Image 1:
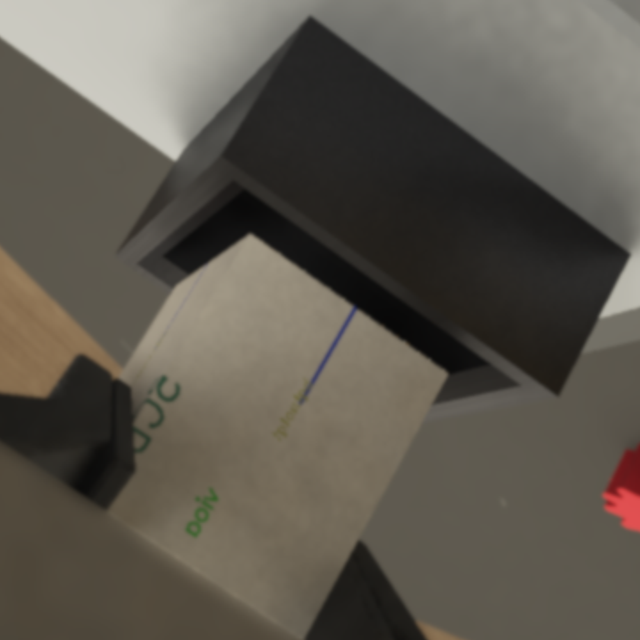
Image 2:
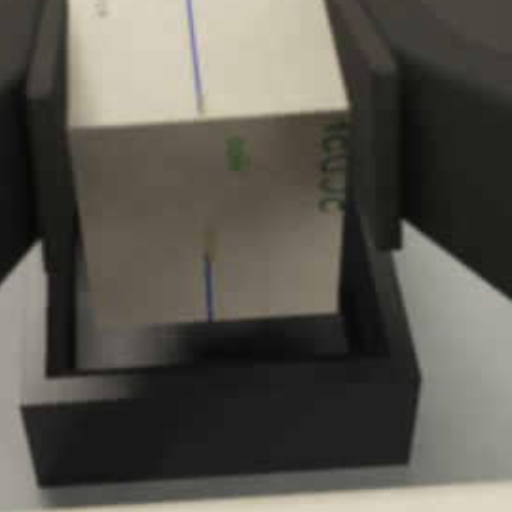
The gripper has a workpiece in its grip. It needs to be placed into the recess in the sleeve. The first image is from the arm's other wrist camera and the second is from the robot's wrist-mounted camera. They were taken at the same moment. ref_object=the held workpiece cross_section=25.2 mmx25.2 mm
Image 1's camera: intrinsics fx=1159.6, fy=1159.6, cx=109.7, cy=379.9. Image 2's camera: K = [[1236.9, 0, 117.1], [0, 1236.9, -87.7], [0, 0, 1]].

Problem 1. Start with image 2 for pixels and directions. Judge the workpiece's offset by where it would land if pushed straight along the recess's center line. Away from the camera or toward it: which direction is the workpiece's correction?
Away from the camera.
